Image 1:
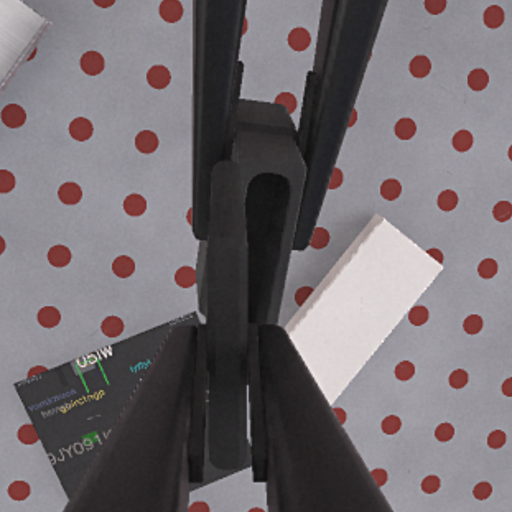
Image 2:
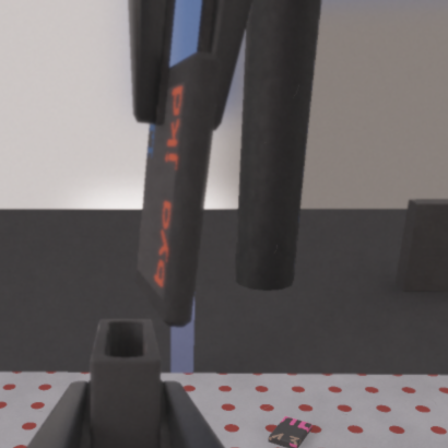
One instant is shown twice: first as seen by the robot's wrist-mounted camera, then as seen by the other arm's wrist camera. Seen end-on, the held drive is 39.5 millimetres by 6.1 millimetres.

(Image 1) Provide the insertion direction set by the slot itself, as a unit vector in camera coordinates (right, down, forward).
[-0.11, -0.41, 0.90]
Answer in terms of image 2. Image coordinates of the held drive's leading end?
(159, 304)
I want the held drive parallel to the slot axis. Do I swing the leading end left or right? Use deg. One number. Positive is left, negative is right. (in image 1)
3
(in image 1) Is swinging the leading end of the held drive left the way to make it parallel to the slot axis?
yes
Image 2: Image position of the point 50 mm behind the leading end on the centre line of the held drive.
(182, 72)
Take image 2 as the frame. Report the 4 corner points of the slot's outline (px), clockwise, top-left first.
(109, 320), (142, 320), (147, 357), (103, 357)
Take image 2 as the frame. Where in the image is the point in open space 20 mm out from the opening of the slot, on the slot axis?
(125, 253)
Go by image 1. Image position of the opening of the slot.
(256, 264)
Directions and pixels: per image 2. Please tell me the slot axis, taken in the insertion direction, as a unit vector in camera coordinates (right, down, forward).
[-0.01, 0.98, 0.20]
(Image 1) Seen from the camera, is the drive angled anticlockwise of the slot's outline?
Yes
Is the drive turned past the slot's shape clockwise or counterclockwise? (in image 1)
counterclockwise
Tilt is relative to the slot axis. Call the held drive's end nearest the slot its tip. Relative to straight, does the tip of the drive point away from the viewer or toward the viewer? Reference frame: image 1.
away
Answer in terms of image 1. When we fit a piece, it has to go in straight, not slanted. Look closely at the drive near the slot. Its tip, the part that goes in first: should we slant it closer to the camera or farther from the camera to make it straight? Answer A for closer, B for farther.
A
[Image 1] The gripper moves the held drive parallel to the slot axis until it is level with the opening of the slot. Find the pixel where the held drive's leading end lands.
(224, 235)
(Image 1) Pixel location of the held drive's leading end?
(227, 252)
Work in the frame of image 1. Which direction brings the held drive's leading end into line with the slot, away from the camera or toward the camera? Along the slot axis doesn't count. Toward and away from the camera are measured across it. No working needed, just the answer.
away
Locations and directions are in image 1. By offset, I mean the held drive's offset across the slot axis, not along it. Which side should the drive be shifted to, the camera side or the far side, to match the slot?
The far side, 8 mm.
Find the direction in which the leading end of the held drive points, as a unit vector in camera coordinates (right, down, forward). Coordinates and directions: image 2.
[-0.09, 0.96, 0.28]
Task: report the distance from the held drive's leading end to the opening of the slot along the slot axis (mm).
9 mm
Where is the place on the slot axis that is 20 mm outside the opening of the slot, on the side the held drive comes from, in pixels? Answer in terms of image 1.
(265, 307)
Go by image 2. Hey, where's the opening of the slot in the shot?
(125, 336)
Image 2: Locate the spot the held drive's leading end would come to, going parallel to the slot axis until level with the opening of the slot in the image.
(159, 341)
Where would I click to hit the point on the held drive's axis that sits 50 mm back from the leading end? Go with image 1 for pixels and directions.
(227, 358)
